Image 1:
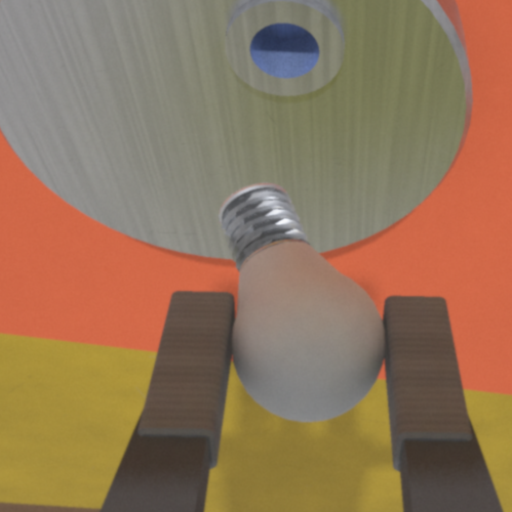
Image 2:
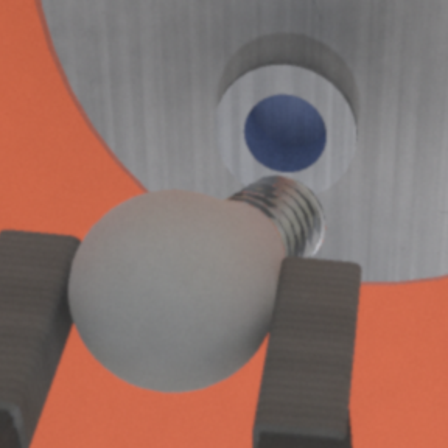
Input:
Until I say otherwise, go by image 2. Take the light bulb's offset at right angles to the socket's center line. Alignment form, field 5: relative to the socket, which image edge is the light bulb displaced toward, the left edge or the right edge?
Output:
Right edge
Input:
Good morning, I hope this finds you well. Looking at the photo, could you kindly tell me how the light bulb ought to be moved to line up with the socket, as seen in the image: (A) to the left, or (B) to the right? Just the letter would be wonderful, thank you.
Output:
A
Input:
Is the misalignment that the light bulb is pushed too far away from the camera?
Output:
No
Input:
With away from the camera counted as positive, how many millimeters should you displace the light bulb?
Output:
3 mm
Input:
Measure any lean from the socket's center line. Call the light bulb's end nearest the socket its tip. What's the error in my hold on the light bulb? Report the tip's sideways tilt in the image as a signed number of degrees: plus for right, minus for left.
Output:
22°
